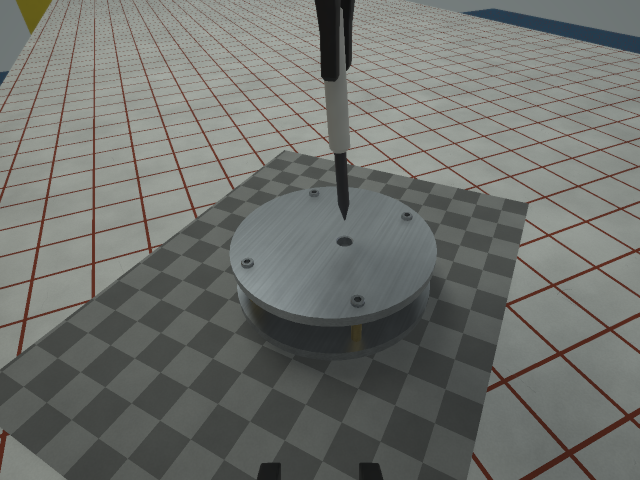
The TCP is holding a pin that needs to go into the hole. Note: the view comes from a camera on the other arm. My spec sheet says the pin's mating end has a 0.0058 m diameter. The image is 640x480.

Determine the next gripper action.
Tilt the pin's rear end 4 deg to the right and 12 deg nearer to the camera, pivoting on its tip. Move the pin 2.2 mm nearer to the camera. Then push it straight in.
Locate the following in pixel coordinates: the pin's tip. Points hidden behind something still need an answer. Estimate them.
[344, 219]
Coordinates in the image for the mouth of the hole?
[344, 241]
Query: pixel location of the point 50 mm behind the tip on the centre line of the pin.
[337, 119]
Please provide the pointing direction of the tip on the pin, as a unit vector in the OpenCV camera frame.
[0.09, 0.89, 0.44]
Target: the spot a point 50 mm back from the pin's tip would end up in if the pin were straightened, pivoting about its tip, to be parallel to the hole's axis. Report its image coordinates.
[345, 126]
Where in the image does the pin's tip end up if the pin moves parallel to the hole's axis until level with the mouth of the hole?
[344, 238]
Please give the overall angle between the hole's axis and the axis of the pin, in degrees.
13 deg
